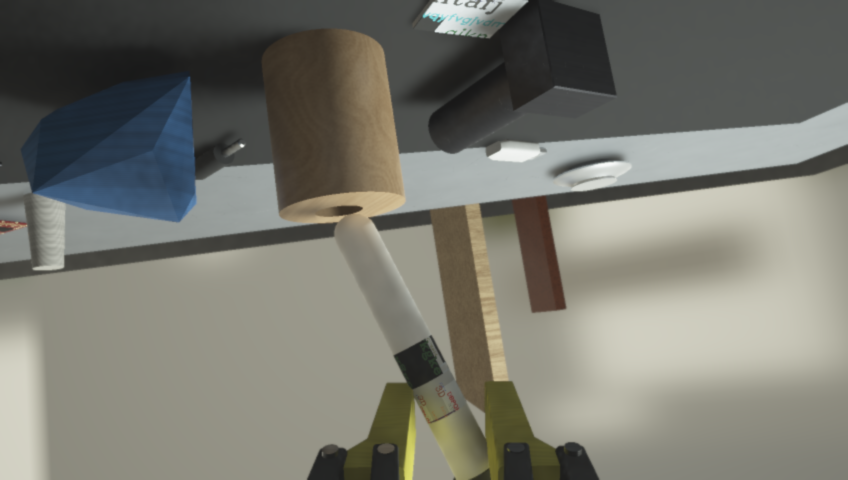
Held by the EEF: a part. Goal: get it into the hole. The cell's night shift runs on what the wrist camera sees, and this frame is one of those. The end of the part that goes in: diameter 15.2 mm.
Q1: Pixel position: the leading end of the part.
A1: (346, 216)
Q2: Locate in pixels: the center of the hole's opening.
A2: (339, 211)
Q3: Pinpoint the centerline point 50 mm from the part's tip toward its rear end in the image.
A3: (409, 340)
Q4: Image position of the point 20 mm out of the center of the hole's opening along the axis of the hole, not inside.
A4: (346, 264)
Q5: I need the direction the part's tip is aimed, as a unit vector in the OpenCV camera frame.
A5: [-0.47, -0.87, 0.13]
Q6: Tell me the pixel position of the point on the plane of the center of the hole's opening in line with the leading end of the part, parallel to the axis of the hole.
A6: (345, 208)
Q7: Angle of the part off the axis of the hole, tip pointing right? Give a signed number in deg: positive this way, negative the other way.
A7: -19
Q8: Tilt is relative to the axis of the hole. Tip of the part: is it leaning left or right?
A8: Left.
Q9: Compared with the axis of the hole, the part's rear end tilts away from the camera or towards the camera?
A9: Towards
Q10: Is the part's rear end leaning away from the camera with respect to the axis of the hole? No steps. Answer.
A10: No
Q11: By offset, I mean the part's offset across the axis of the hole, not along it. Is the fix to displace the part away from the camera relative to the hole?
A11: Yes
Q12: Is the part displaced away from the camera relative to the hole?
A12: No
